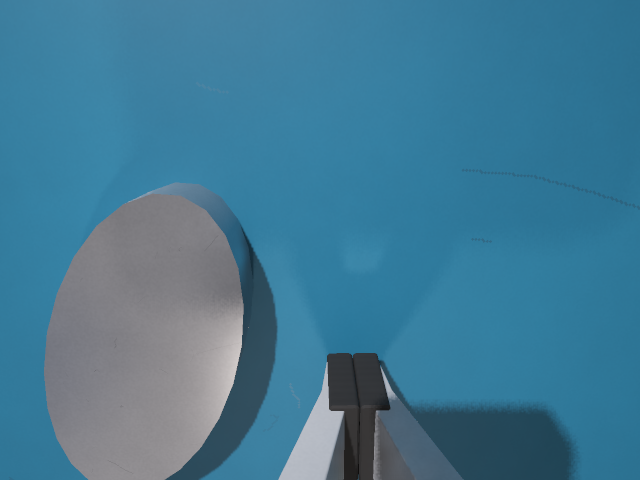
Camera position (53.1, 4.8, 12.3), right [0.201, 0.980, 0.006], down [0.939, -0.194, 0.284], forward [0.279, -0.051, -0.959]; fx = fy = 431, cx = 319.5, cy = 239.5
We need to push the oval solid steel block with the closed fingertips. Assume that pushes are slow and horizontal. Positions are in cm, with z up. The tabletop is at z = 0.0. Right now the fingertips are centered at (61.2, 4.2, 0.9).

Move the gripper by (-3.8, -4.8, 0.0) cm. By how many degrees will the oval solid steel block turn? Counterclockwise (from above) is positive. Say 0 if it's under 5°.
29

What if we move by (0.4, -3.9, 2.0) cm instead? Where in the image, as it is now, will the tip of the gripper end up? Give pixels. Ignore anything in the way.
(218, 469)
